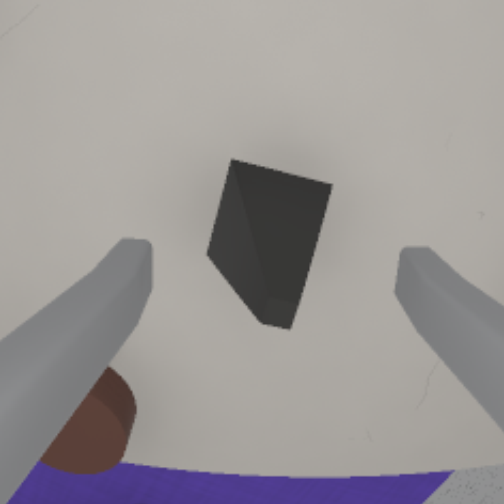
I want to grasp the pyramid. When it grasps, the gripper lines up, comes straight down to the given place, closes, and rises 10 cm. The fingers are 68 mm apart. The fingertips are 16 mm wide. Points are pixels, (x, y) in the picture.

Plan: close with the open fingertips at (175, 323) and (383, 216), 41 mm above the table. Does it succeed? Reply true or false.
true
